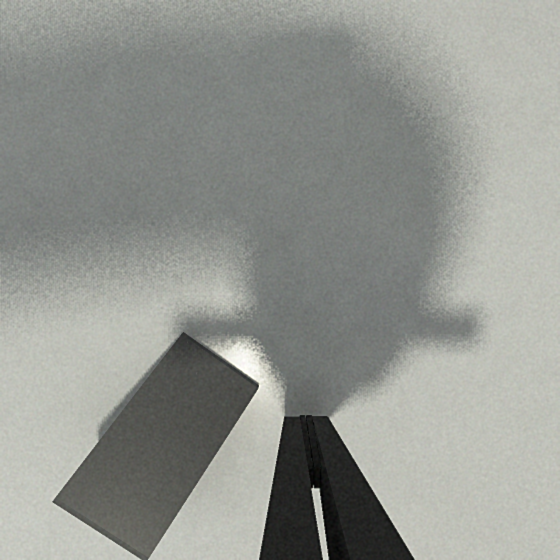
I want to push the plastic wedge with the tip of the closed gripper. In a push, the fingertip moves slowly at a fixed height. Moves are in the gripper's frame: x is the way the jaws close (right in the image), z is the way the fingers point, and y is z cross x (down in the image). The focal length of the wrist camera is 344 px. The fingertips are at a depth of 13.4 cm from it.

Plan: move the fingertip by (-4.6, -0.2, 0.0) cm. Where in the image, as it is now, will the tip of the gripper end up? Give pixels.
(187, 418)

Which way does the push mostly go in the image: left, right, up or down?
left

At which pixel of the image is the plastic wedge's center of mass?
(157, 447)

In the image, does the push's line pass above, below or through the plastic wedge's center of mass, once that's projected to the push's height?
Above it

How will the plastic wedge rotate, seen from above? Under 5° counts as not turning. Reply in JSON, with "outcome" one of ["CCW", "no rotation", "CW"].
{"outcome": "CCW"}
